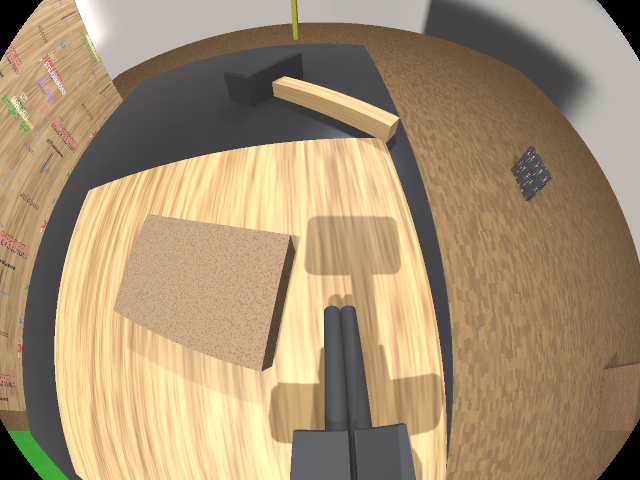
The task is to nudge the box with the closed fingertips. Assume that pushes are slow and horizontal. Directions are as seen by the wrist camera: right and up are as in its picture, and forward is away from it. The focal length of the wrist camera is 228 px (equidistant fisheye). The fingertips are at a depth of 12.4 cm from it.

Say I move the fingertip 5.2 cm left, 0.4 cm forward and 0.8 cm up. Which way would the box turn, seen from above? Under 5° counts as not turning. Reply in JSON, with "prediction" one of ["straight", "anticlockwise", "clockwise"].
{"prediction": "straight"}

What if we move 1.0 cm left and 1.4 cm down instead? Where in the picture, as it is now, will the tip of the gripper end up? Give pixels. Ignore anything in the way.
[322, 335]

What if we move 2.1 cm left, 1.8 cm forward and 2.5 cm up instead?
[304, 266]

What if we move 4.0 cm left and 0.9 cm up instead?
[268, 296]

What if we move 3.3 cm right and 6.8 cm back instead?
[455, 366]

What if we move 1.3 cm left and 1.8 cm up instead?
[316, 282]

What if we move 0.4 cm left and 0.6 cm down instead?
[332, 322]
